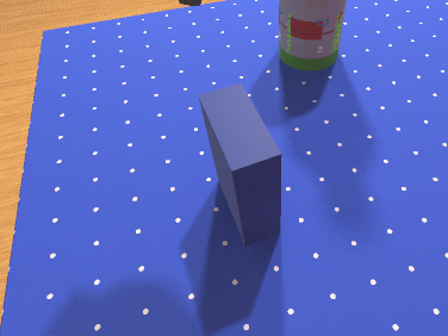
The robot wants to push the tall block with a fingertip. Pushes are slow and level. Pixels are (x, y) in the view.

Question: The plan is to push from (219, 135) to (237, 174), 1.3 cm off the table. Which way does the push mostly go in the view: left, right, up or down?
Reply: down

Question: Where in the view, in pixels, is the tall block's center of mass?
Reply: (243, 170)

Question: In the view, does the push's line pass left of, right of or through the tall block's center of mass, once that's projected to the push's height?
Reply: Through it

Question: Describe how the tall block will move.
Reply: It slides along with almost no turn.
